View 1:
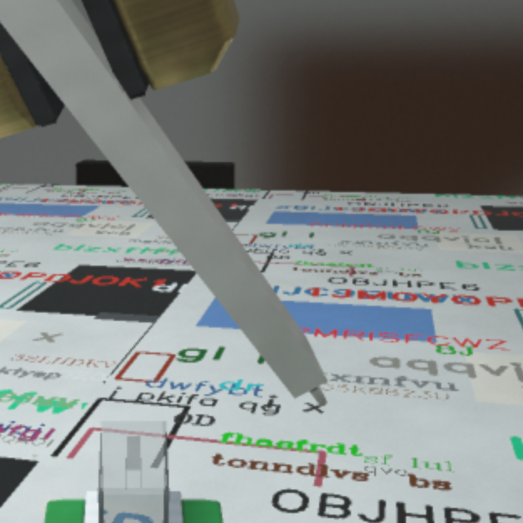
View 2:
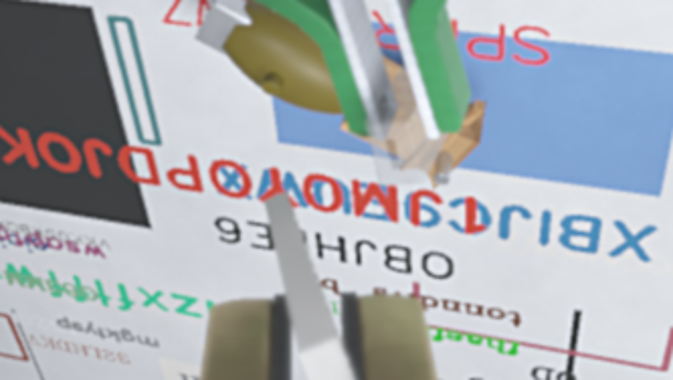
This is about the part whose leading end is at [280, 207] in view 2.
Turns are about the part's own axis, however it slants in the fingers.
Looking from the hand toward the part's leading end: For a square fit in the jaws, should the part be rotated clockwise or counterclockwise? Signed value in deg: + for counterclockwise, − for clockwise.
-19
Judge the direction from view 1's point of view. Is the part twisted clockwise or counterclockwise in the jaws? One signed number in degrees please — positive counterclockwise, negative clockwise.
19
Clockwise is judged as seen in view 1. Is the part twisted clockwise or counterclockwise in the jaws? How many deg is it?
19° counterclockwise
